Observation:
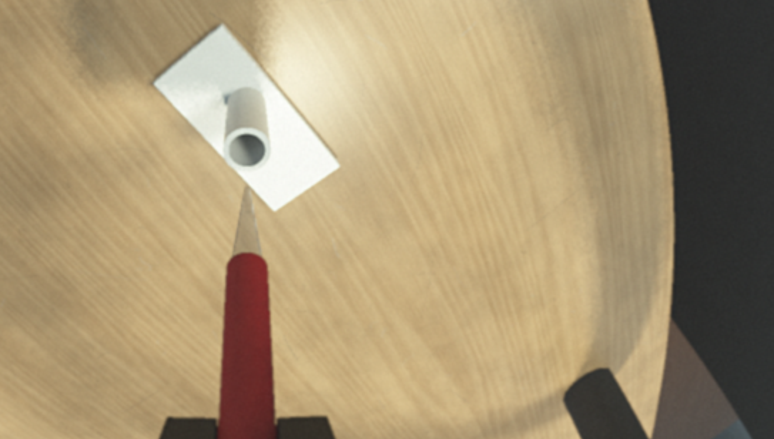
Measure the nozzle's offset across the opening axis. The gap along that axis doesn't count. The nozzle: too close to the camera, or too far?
Too far

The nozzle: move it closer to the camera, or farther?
Closer
